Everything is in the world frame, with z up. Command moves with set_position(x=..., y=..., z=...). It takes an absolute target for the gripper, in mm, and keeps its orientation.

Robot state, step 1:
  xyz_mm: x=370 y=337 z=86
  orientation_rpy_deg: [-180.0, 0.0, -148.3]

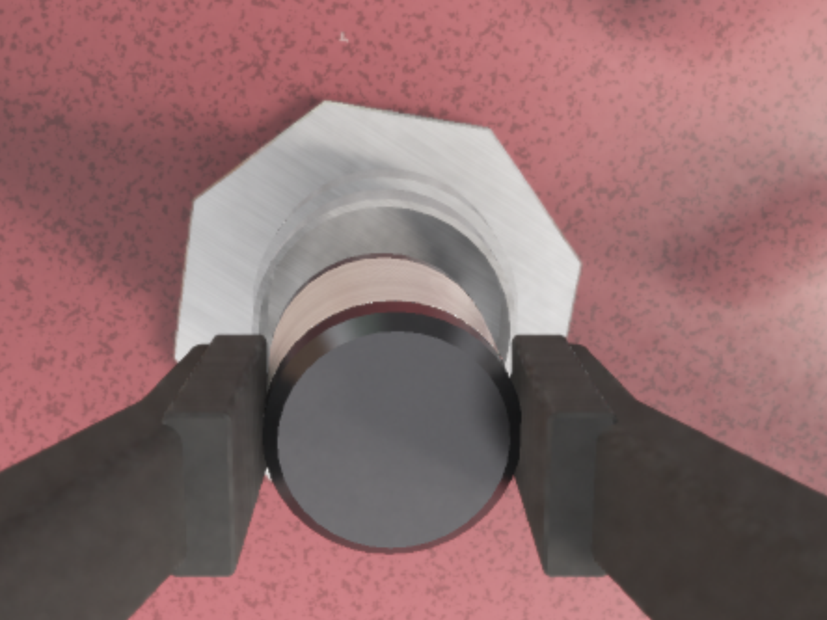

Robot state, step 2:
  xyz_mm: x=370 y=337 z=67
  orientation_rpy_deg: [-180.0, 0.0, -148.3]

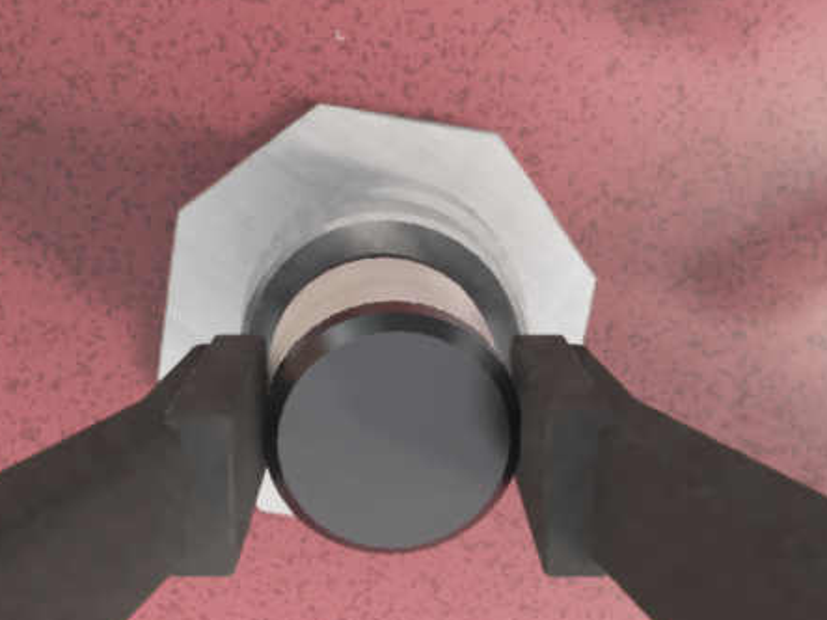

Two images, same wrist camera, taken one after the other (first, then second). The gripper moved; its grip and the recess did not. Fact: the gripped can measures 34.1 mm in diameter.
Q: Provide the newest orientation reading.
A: [-180.0, 0.0, -148.3]

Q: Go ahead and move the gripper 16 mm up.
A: set_position(x=370, y=337, z=83)

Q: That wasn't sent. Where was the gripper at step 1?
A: x=370 y=337 z=86
